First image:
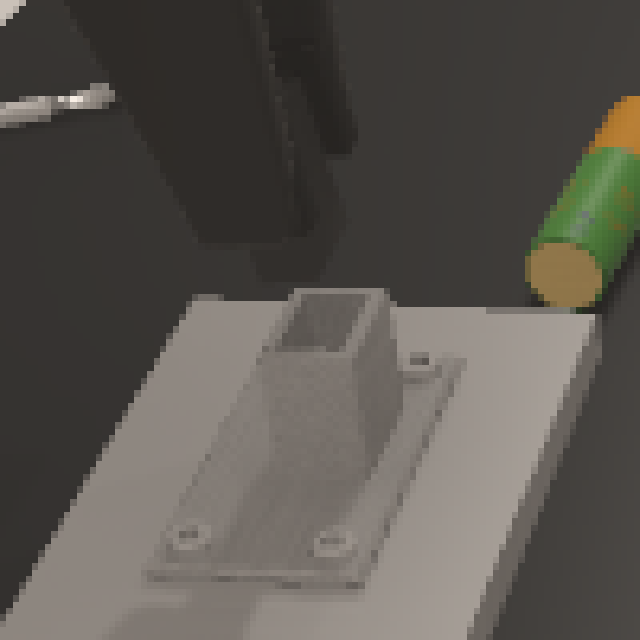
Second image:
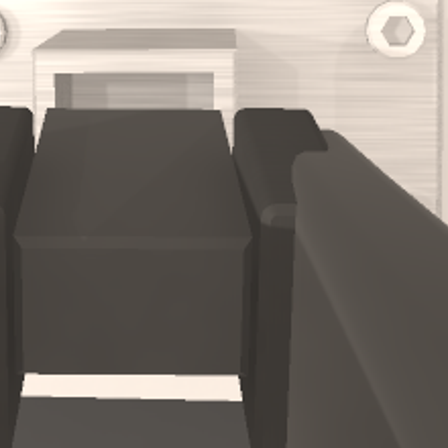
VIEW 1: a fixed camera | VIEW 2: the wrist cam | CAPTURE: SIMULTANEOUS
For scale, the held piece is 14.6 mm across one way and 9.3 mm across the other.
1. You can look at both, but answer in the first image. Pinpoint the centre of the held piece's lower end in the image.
[305, 254]
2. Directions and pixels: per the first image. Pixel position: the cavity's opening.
[323, 321]
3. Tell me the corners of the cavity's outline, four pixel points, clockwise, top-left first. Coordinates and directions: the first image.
[305, 293], [369, 295], [341, 350], [275, 348]
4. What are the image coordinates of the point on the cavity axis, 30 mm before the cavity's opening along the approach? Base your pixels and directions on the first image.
[296, 146]
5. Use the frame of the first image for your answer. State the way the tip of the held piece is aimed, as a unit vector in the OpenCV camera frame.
[0.19, 0.82, 0.54]
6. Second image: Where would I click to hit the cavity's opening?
[134, 124]
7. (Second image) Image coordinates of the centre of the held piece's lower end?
[133, 159]
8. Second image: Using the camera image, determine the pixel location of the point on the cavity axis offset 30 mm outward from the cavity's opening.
[98, 202]
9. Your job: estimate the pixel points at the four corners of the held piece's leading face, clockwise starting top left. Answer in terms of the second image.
[53, 112], [213, 113], [211, 204], [54, 203]
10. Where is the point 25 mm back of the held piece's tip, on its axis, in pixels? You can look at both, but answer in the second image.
[132, 295]
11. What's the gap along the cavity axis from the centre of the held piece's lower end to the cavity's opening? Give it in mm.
12 mm
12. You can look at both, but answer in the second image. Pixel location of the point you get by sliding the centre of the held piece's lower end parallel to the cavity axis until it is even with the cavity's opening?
[143, 132]
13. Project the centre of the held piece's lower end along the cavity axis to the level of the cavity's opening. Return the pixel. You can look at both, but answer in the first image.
[316, 324]
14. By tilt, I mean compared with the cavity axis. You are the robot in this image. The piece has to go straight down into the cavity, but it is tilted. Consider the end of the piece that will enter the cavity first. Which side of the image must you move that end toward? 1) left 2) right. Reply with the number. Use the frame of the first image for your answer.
1
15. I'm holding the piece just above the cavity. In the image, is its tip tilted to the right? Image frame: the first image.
Yes
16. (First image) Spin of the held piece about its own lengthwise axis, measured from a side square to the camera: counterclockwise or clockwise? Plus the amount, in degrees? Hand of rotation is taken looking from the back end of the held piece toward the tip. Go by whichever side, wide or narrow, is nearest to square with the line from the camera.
Unclear from this view: somewhere between 54° clockwise and 24° clockwise. A closer look or another angle would help.
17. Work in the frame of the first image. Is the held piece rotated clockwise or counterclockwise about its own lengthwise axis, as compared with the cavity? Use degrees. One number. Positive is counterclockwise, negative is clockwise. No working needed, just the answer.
-1
